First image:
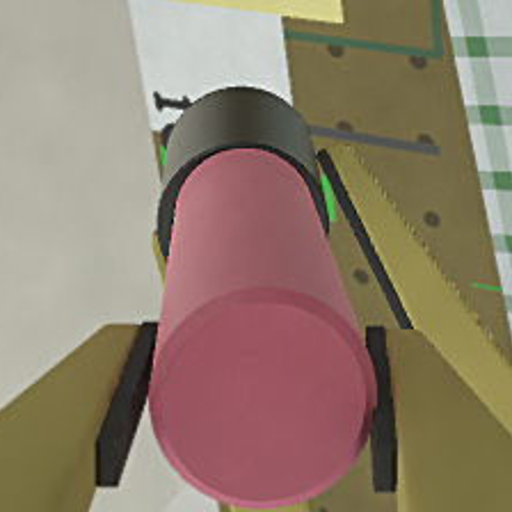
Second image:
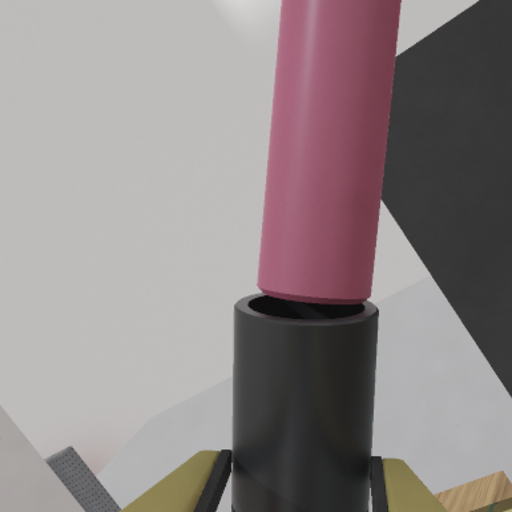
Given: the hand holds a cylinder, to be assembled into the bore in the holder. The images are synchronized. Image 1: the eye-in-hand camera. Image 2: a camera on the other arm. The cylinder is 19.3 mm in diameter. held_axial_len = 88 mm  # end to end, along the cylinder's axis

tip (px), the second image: [313, 296]
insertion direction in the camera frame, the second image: [-0.03, 0.97, 0.23]
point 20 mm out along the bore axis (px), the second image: [310, 184]
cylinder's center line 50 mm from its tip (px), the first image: [253, 298]

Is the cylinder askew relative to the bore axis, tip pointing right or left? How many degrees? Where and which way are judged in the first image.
left, 1°

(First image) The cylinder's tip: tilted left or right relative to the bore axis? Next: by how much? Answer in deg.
left, 1°
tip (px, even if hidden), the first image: [244, 215]
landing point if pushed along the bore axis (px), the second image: [313, 303]

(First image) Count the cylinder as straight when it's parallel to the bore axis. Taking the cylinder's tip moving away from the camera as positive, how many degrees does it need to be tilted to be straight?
-7°

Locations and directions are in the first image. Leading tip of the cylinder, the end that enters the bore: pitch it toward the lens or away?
Toward the lens
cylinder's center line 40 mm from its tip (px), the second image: [336, 52]
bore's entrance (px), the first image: [243, 226]
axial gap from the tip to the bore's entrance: 1.2 mm

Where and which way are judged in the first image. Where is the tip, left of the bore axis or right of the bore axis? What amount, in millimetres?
right, 0.3 mm

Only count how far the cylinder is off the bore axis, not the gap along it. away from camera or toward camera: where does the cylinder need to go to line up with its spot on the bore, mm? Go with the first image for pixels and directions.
away from camera, 1.9 mm

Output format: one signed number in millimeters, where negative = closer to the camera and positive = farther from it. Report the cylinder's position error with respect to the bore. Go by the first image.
-1.9
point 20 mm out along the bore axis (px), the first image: [244, 273]
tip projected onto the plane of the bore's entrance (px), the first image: [244, 213]
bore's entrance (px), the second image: [306, 305]

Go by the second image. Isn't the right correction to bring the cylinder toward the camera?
Yes

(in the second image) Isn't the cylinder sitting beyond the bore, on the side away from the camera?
Yes

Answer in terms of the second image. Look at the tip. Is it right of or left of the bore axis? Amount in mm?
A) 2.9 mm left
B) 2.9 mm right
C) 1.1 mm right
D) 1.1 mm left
C
